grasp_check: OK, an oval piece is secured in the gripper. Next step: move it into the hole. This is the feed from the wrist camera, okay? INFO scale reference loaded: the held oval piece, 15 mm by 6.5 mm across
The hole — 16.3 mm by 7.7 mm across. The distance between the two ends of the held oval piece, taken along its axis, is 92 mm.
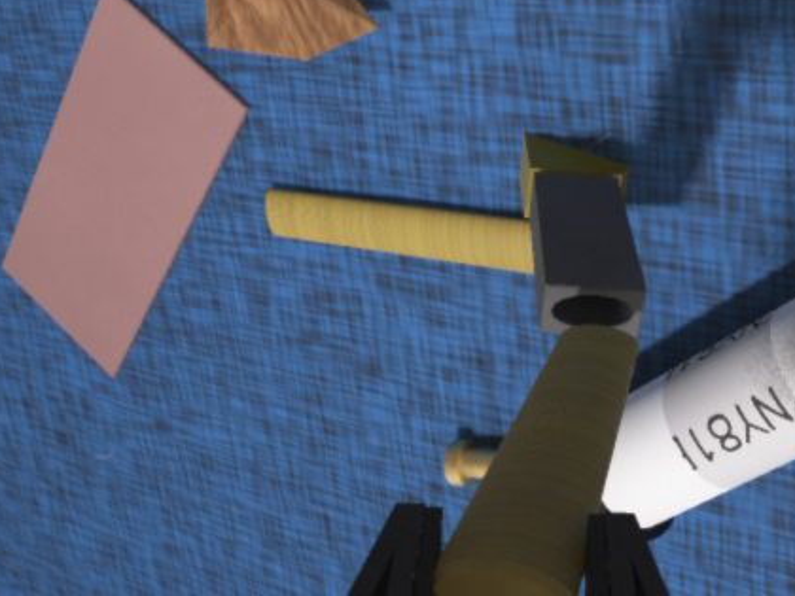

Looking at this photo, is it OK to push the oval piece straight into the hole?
Not yet. Swing the oval piece's tail end 8.8° right and 25.1° away from the camera, pivoting on its tip. Turn it 3.3° clockwise, as seen from its tail end. Then push it straight in.
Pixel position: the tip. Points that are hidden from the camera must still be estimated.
(599, 341)
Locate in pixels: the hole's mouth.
(593, 312)
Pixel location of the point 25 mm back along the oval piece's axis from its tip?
(583, 383)
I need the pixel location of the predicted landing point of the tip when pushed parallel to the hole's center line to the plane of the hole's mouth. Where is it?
(594, 311)
